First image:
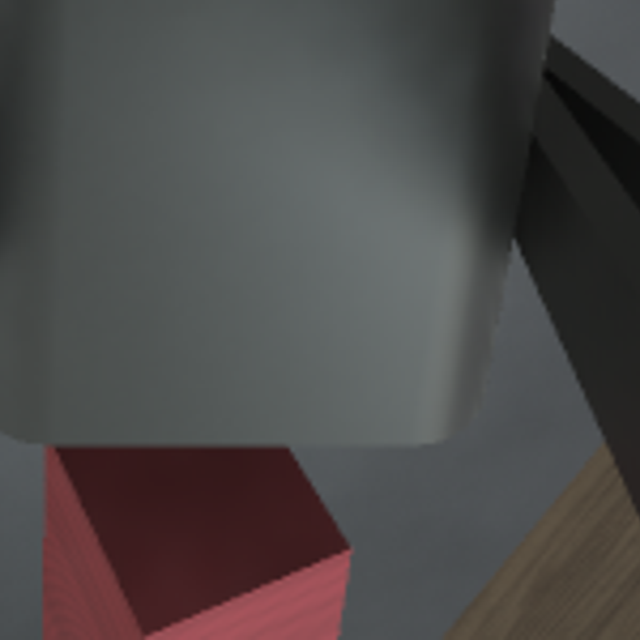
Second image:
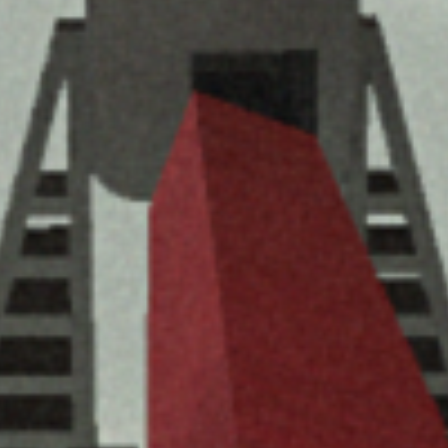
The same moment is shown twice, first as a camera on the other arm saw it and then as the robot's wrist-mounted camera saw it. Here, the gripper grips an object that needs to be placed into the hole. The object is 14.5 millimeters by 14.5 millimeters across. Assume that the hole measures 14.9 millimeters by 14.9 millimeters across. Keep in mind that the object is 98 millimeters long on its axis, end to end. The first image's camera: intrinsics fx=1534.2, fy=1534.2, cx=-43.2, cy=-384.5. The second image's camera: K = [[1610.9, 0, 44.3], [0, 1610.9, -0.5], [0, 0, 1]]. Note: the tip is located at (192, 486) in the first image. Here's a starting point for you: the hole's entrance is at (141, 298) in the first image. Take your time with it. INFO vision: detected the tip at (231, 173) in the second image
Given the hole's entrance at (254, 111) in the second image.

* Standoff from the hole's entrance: 12.6 mm
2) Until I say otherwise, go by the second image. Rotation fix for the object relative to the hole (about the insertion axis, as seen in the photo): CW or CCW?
CCW
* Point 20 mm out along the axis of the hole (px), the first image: (128, 518)
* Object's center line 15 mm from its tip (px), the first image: (181, 624)
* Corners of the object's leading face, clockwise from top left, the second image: (193, 91), (316, 136), (269, 254), (147, 209)
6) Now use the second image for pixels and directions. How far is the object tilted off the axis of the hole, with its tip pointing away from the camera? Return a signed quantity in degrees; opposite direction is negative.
5
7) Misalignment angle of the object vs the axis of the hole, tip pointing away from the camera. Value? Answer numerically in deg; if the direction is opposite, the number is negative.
5
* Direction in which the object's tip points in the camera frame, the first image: [-0.02, -0.89, -0.45]
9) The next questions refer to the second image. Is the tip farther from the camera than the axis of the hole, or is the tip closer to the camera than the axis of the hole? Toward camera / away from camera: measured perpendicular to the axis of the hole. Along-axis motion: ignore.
Farther
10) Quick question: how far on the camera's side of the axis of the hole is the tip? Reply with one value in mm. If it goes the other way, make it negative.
-2.5
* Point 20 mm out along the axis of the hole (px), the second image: (269, 165)
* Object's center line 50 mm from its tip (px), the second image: (261, 327)
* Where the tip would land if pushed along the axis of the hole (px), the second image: (224, 139)
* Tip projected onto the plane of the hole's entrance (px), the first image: (204, 342)
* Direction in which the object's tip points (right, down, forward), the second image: [0.07, -0.14, 0.99]
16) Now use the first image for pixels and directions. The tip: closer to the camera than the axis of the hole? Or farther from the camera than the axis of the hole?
Closer
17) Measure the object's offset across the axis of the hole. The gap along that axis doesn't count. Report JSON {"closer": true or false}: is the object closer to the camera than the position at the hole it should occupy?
{"closer": true}
